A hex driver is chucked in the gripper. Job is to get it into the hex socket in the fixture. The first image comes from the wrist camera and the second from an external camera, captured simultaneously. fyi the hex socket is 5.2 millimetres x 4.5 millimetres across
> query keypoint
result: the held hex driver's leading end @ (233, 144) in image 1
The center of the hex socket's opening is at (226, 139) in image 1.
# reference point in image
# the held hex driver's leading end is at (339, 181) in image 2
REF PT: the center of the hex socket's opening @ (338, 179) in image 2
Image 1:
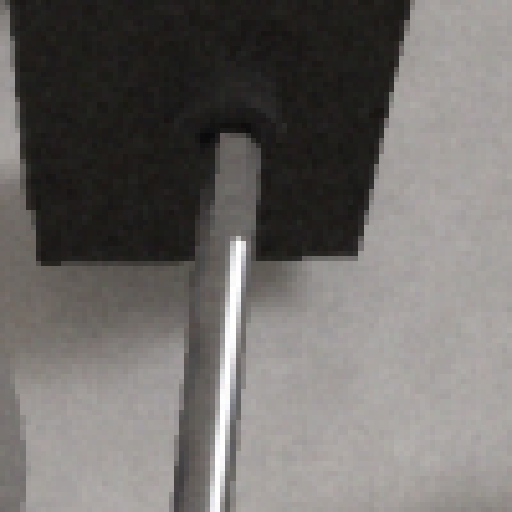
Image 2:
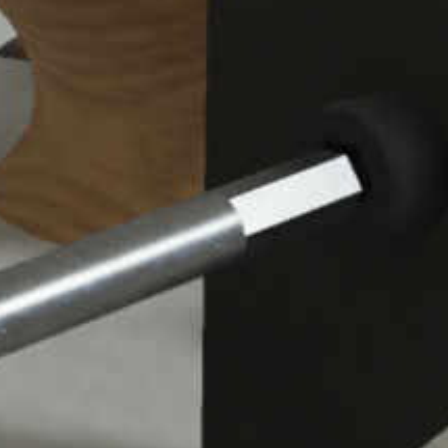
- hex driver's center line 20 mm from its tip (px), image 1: (214, 360)
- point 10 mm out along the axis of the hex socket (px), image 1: (233, 235)
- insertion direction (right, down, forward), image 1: [-0.04, -0.90, 0.43]
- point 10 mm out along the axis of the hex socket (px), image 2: (233, 204)
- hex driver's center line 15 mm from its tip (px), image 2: (158, 252)
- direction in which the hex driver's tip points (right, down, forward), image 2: [0.74, -0.33, 0.58]
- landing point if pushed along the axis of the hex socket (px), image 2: (345, 180)
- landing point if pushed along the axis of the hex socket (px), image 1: (233, 139)
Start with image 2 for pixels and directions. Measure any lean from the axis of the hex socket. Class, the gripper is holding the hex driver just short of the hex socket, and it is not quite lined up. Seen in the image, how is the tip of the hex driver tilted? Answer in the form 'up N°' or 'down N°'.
up 6°
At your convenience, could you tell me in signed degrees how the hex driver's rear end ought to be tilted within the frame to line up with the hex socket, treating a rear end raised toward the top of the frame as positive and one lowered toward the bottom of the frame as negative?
+6°
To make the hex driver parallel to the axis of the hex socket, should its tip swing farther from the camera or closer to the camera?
farther
